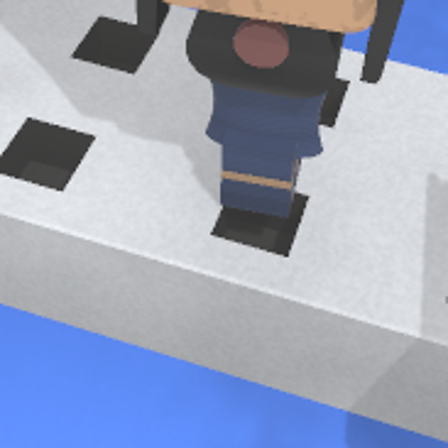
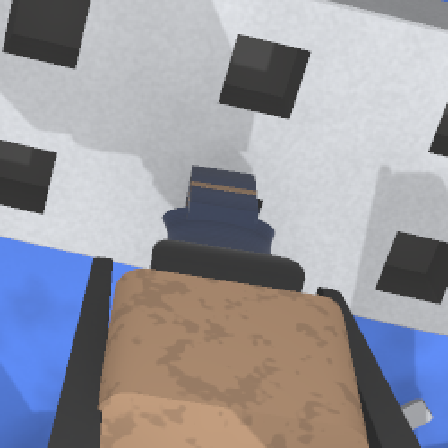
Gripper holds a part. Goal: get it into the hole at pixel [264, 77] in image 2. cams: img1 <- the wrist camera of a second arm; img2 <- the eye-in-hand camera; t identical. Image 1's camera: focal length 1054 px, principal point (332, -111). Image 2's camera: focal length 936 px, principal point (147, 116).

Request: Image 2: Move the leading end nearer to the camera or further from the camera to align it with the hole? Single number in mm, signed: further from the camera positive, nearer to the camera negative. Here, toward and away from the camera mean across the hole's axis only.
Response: -16.1

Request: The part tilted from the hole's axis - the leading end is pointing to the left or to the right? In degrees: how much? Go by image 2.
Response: 2 deg right

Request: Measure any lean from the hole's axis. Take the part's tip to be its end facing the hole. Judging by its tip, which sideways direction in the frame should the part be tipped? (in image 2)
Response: Left

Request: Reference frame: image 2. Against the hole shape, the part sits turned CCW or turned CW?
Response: CCW

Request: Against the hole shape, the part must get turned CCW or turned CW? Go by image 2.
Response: CW
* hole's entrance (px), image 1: (308, 95)
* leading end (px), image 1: (261, 186)
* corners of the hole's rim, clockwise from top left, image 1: (285, 64), (350, 81), (333, 128), (265, 109)
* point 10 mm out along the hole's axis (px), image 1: (315, 42)
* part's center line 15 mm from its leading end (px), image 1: (266, 101)
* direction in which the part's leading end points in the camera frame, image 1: [-0.08, 0.83, 0.55]
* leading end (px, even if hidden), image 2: (218, 196)
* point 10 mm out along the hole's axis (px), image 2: (270, 105)
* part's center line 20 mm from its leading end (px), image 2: (219, 273)
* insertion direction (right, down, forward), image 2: [0.03, -0.37, 0.93]
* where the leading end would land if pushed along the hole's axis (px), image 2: (218, 195)
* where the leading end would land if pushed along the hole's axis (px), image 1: (261, 187)
